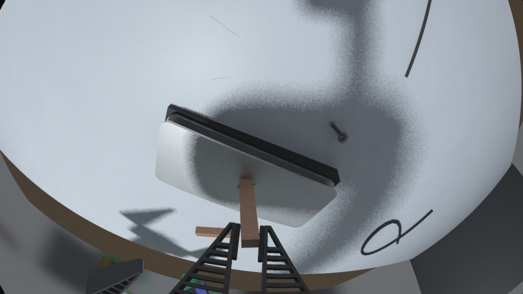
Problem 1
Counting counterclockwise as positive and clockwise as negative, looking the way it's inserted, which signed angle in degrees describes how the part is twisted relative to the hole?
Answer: 22°
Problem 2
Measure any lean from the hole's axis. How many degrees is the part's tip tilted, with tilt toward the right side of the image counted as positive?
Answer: -8°
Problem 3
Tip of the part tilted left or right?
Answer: Left
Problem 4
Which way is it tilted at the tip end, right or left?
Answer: left
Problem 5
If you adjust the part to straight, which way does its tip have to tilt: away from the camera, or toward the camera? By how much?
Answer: Toward the camera, 4 degrees
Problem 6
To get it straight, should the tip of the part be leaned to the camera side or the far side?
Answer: Lean it 4° to the camera side.
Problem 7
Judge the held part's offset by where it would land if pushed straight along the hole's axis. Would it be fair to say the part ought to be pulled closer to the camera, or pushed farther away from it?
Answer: pushed
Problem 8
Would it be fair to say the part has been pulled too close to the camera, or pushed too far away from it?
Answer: pulled
